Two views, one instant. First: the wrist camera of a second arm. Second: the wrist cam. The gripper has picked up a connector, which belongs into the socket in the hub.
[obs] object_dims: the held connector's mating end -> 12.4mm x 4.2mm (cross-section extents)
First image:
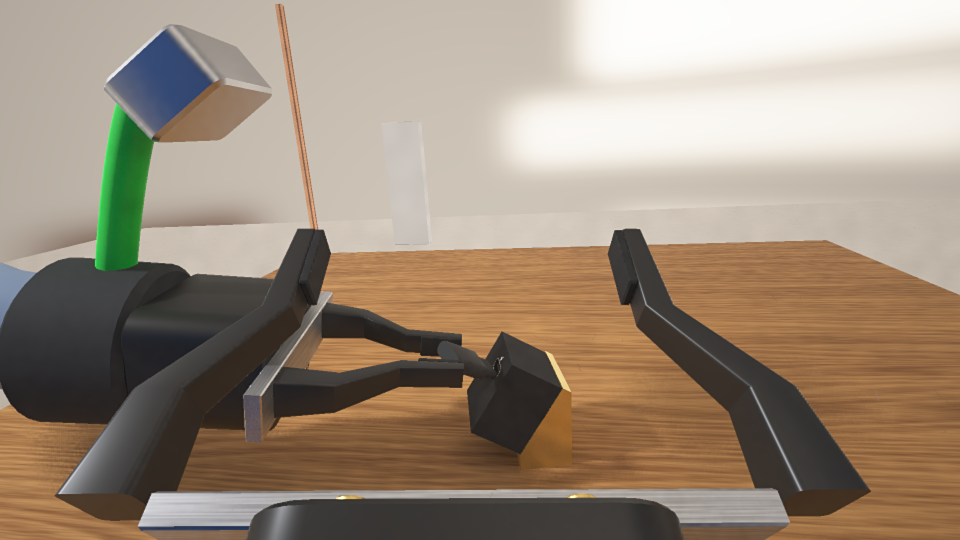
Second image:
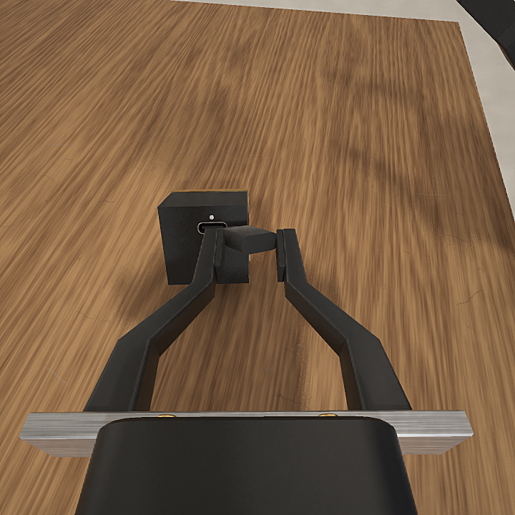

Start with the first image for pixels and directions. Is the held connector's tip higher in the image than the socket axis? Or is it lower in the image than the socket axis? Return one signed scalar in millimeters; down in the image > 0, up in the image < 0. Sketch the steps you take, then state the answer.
Tip at (489, 369), socket at (497, 367)
Gap along the axis ≈ 5.2 mm
Pushed straight in, it lands at (498, 373)
Its miss has a component of 5.3 px down in the image
Scale that way ≈ 2.05 px/mm
Offset = 5.3 / 2.05 = 2.6 mm
Answer: 2.6
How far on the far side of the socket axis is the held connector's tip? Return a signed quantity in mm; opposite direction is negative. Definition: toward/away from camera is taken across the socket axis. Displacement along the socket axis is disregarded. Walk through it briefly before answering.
The first image: tip at (489, 369), socket at (497, 367)
The second image: tip at (226, 231), socket at (212, 228)
Let g be the gap along the axis, d the offset away from the first image's camera, and s the offset downward in the first image
s ≈ 2.6 mm
In the first image it looks 3.0 mm out along the axis: 0.95 g + 0.31 d = 3.0
In the second image it looks 6.4 mm across the axis (right is positive): -0.73 d + 0.68 s = 6.4
Solving: g = 5.2 mm, d = -6.3 mm
Answer: -6.3
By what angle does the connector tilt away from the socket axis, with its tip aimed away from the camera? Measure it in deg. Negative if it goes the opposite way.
32
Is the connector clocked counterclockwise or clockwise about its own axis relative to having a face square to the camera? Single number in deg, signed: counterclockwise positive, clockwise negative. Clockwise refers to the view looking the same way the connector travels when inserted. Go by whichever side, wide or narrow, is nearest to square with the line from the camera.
-27
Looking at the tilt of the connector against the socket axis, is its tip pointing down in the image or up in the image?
up
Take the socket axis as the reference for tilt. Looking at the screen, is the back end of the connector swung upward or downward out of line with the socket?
downward
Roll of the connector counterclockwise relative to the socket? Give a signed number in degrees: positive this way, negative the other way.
-1
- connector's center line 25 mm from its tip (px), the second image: (254, 241)
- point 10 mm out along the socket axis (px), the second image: (210, 235)
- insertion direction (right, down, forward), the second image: [-0.01, -0.41, 0.91]
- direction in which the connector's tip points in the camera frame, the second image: [-0.52, -0.21, 0.83]
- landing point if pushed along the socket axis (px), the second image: (227, 227)
